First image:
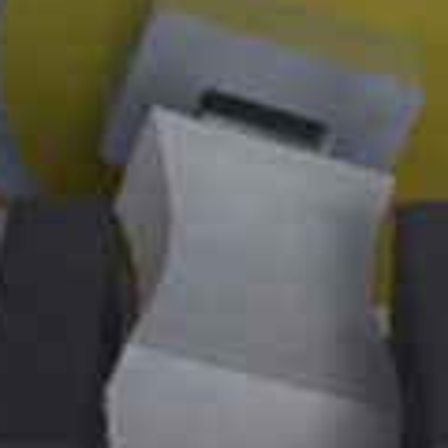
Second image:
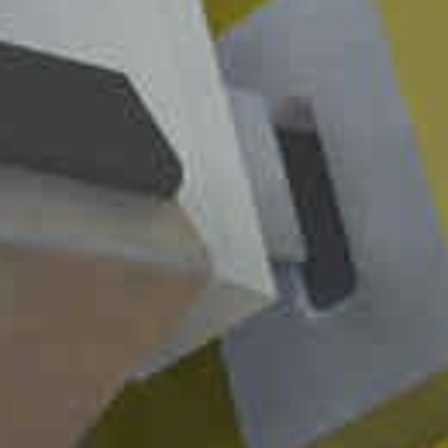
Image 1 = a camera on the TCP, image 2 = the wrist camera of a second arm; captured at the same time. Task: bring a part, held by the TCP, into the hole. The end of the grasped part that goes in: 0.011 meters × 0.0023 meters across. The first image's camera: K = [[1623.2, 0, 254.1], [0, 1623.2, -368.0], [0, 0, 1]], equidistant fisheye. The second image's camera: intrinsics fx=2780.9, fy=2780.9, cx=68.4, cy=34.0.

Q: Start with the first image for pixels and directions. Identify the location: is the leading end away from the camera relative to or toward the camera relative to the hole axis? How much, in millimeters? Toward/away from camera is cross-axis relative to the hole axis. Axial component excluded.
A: 0 mm
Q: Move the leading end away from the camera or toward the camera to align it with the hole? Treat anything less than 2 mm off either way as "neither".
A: neither
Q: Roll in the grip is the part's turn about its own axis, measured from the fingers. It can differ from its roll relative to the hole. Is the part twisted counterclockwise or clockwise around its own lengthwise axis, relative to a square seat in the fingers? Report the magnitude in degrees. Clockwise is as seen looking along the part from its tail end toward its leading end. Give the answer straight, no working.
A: Clockwise, 19 degrees
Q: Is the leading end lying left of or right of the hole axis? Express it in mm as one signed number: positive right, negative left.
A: -1
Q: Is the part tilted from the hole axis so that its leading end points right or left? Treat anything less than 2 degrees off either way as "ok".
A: ok
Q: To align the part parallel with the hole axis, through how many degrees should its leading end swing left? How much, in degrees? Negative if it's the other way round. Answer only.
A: 0
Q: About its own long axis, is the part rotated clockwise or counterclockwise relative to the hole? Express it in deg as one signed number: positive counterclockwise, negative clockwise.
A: 0
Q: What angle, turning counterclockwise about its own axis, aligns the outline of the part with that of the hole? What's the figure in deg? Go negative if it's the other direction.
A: 0
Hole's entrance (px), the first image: (260, 126)
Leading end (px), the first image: (254, 137)
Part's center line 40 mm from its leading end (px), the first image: (254, 434)
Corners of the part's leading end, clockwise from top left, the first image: (204, 111), (313, 144), (304, 163), (196, 131)
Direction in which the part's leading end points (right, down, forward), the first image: [0.00, -0.25, 0.97]
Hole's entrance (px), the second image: (304, 205)
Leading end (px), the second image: (273, 186)
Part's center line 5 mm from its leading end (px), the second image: (212, 172)
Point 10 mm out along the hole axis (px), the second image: (183, 177)
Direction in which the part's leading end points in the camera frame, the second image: [0.73, 0.19, 0.66]
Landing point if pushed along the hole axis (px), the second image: (304, 193)
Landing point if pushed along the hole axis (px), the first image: (254, 122)
